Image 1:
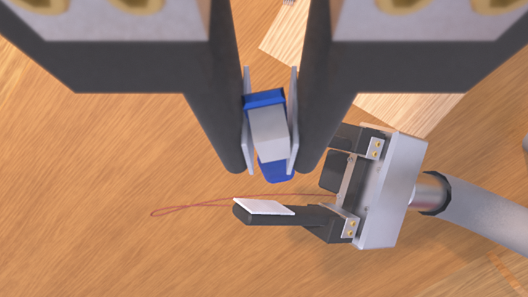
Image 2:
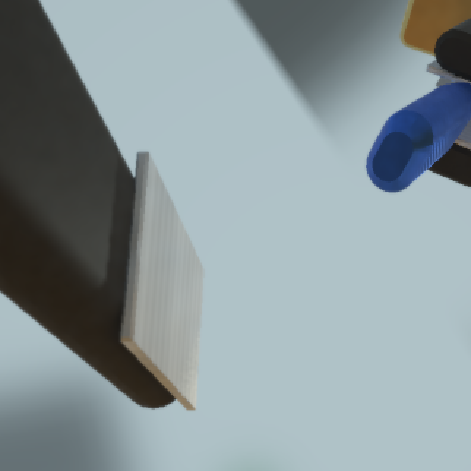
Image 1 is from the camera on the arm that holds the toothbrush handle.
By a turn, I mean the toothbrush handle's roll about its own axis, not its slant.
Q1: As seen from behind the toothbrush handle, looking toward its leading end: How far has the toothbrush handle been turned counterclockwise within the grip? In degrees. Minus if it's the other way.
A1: 10.4

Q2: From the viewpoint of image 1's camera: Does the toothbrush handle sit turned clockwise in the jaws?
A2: no

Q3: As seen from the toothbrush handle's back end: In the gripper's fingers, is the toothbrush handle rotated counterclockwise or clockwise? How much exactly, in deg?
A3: counterclockwise, 10.4°

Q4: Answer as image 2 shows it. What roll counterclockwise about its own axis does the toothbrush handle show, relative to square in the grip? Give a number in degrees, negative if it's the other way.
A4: -10.4

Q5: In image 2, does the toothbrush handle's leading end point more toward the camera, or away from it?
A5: toward
